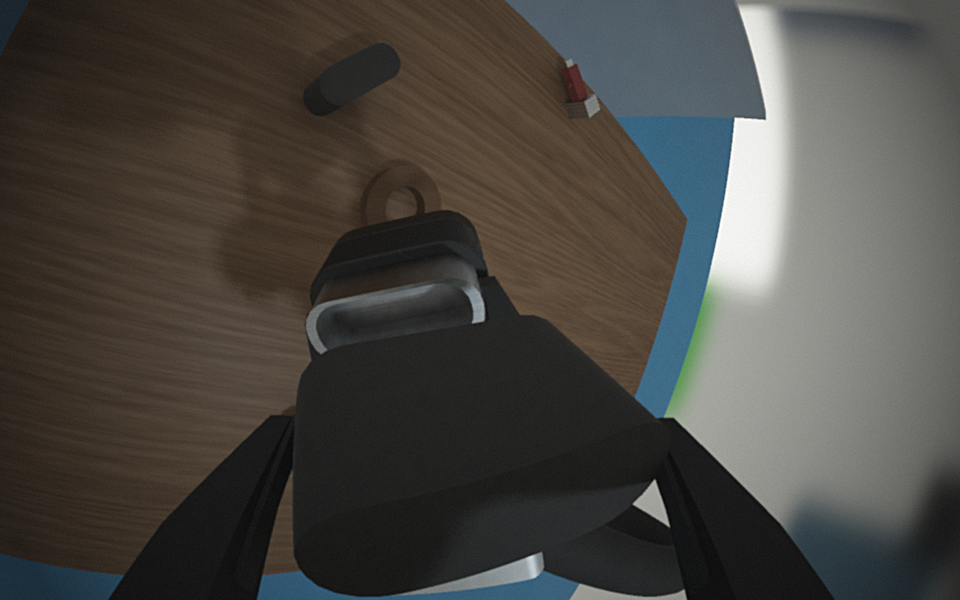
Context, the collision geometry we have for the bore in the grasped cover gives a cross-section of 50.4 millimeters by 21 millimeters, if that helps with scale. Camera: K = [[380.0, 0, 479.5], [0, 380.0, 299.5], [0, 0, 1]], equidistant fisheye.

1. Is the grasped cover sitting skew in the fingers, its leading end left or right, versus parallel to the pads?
Left
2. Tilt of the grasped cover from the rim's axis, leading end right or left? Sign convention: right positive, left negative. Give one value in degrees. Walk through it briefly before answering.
Leading end at (438, 383)
30 mm back along its center line: (499, 508)
If it were straight, that would be at (446, 527)
The difference has a component of 49.9 px right
At about 7.41 px/mm, that's 49.9 / 7.41 = 6.7 mm
Its tail end leans asin(6.7 / 30) = 13° that way, so its leading end points left
Final answer: -13
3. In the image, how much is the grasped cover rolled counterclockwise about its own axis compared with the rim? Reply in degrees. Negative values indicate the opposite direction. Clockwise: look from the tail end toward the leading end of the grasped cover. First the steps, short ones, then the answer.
Across its leading end, its midline runs from (301, 408) to (560, 356)
Matched to the rim, that would run from (309, 426) to (561, 337)
So it's rolled about 10° clockwise
Final answer: -10
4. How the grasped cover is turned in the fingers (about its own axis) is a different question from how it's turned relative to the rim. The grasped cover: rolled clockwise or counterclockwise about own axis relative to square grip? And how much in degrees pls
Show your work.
Across its leading end, its midline runs from (301, 408) to (560, 356)
Square in the fingers, that would run from (300, 405) to (560, 358)
So it's rolled about 1° counterclockwise
Final answer: Counterclockwise, 1 deg
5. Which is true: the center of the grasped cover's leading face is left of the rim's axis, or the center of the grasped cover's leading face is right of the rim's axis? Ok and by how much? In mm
Right, 11.2 mm
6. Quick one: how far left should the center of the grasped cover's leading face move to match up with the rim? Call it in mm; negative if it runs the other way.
+11.2
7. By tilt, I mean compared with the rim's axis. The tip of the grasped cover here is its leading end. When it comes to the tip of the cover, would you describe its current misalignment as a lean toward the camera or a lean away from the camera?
Away
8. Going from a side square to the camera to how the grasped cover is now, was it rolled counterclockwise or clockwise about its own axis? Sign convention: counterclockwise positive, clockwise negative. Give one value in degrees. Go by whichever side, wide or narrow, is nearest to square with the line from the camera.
-16
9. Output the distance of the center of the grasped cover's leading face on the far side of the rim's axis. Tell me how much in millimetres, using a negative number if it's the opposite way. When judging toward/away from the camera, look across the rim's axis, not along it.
-7.9
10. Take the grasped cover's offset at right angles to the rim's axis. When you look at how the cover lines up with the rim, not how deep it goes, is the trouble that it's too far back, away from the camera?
No
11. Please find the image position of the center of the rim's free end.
(392, 323)
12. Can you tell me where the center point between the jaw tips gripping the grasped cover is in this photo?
(472, 433)
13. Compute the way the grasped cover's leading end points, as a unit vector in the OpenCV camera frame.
[-0.34, -0.39, 0.86]
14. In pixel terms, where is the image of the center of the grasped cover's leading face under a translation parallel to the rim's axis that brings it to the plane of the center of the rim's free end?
(436, 301)
